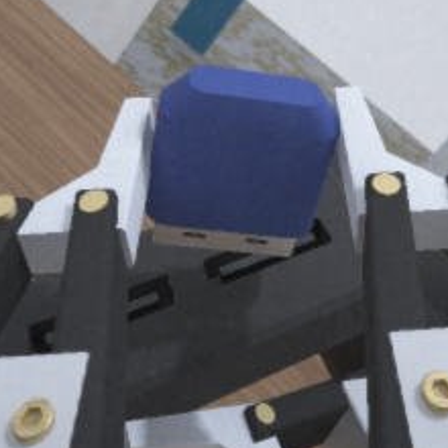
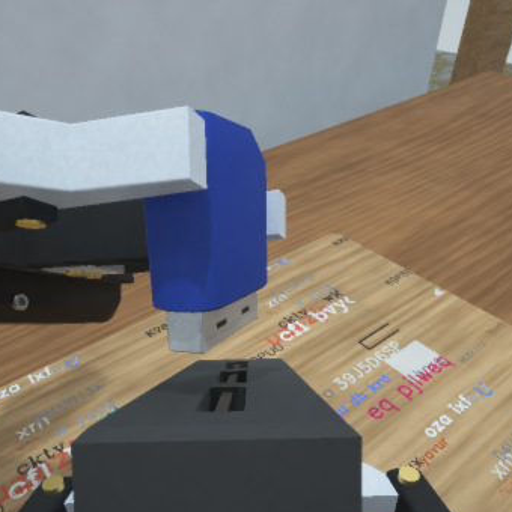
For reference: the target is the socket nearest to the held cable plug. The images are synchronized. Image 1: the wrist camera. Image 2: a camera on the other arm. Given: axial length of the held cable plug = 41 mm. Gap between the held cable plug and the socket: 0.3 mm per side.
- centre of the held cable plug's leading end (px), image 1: (223, 237)
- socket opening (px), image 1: (268, 250)
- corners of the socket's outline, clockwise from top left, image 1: (201, 260), (318, 216), (333, 241), (212, 289)
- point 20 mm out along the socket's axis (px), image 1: (264, 192)
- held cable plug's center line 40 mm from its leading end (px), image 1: (256, 88)
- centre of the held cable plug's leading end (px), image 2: (218, 332)
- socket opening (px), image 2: (224, 397)
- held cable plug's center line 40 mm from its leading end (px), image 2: (209, 127)
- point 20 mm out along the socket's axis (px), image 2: (221, 293)
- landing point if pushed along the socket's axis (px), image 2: (220, 389)
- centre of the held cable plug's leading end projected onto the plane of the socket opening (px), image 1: (227, 272)
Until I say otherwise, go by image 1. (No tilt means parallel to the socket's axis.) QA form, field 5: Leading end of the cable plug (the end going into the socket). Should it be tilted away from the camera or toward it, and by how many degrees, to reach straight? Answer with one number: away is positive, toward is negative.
4°
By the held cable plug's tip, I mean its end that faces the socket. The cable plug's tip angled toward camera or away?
toward
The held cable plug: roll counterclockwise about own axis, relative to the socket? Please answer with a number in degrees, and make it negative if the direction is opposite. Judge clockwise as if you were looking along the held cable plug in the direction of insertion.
-21
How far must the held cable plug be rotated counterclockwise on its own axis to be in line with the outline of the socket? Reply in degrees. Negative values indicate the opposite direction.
21
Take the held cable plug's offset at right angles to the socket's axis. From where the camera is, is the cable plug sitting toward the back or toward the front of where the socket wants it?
front
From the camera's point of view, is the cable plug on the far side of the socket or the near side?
The near side
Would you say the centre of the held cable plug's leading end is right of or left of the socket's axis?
left
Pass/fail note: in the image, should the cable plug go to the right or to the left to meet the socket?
To the right
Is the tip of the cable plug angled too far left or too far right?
Too far left
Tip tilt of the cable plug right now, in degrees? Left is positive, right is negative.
+14°
